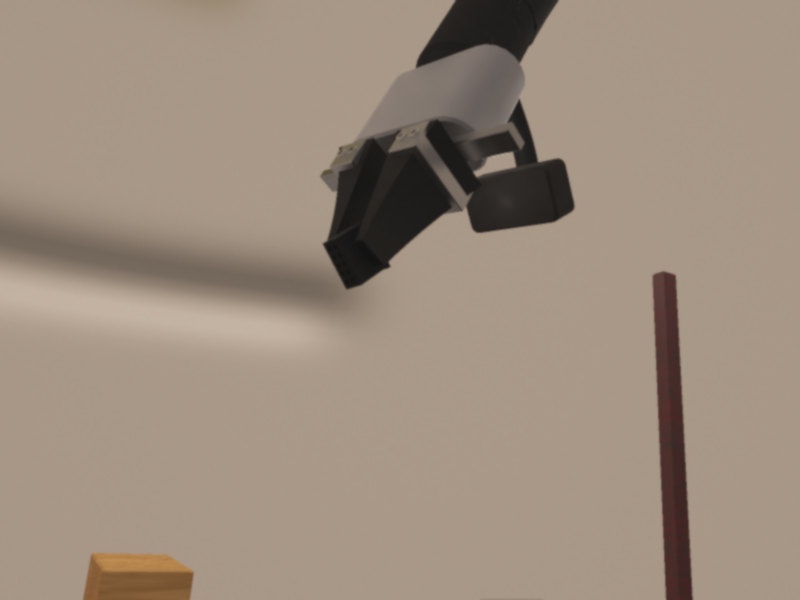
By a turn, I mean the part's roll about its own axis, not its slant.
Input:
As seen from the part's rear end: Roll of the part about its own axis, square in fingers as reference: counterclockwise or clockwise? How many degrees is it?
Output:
clockwise, 8.3°
